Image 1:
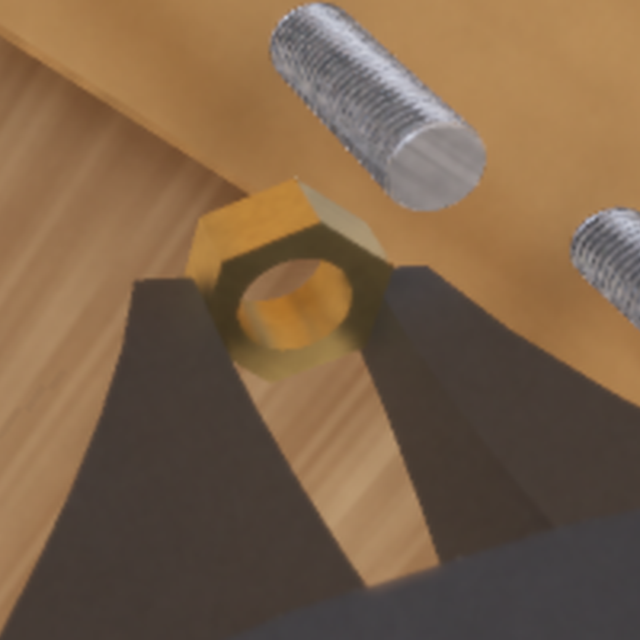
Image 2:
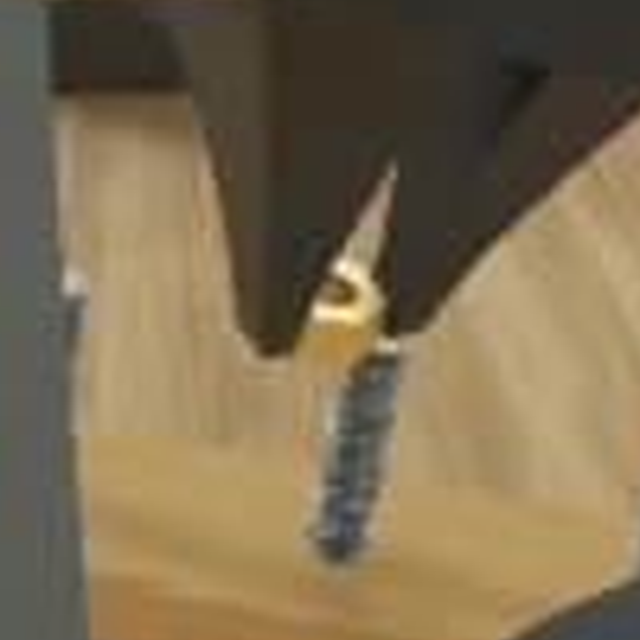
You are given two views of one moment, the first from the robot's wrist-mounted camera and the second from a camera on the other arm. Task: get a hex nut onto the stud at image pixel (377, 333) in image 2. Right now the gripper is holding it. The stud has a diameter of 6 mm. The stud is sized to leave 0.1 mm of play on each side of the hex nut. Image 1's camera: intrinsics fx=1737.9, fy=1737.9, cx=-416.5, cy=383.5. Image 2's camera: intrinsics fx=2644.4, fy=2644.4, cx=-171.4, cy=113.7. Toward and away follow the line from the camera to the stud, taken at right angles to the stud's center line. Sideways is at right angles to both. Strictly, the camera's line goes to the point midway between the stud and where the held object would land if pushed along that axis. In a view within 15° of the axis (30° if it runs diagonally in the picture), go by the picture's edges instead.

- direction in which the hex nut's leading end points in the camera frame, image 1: [0.03, -0.59, 0.81]
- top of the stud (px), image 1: (436, 168)
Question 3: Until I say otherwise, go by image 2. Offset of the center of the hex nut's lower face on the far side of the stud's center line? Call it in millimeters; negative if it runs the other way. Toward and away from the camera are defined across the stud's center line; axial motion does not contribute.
-9.4
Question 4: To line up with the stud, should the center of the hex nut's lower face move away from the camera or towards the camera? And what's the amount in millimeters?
9.4 mm away
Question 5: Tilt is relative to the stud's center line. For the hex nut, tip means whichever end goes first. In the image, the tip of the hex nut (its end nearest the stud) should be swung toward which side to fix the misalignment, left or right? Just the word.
right
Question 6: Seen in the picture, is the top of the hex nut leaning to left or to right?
right
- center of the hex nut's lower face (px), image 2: (312, 335)
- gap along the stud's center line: 3.3 mm
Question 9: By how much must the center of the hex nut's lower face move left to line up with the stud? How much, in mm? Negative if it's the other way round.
-5.6
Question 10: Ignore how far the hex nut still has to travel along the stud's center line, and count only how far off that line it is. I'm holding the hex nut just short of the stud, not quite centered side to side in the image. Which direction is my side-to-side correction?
Rightward.
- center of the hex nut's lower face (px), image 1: (269, 257)
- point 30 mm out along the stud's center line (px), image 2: (437, 28)
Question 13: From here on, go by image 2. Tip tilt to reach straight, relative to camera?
5° toward the camera.
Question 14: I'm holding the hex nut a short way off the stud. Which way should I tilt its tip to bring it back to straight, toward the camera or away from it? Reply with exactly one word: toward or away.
toward
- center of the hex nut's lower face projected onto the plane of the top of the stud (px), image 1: (252, 234)
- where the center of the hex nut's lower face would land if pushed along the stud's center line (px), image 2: (305, 368)
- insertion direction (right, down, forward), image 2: [-0.09, 0.91, 0.40]
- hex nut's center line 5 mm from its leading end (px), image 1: (294, 304)
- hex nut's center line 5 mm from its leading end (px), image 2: (325, 288)
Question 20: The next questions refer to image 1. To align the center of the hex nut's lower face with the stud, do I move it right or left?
right
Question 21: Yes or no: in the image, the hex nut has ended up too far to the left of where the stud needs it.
Yes
